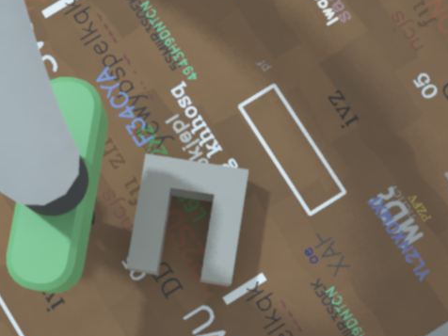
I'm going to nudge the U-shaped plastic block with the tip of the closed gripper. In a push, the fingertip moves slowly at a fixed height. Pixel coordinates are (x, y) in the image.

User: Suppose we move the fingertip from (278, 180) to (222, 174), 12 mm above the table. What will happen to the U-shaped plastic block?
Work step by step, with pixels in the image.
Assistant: In the image, it goes mostly left.
The center of mass is at (189, 214).
The push's line passes above the center of mass.
Pushing left, above the center of mass, turns it counterclockwise.
Answer: It slides, and turns counterclockwise by about 15° (seen from above).
